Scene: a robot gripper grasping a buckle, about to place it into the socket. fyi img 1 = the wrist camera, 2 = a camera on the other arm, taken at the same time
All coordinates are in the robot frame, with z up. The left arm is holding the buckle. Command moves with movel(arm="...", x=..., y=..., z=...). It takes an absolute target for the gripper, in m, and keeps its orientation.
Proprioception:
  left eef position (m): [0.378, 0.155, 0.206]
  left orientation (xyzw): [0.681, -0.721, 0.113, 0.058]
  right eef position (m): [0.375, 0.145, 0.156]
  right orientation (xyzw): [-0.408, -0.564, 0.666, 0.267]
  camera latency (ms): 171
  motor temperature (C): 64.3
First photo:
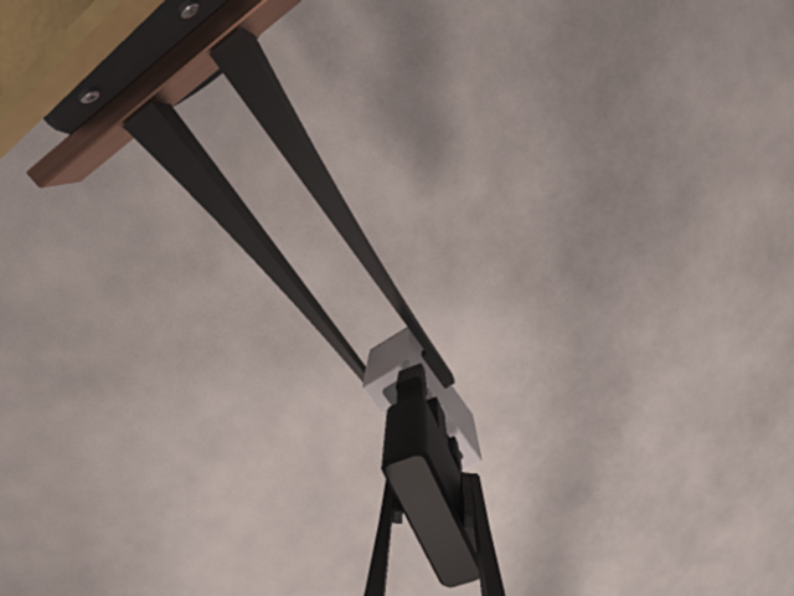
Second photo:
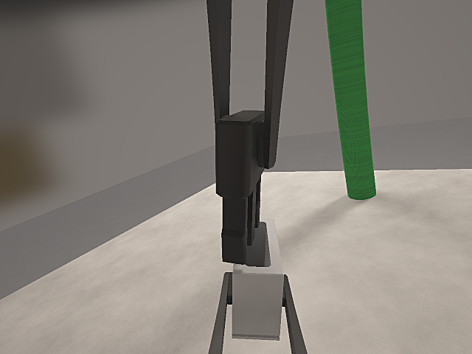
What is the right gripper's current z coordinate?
0.156 m

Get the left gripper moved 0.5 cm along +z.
movel(arm="left", x=0.378, y=0.155, z=0.211)
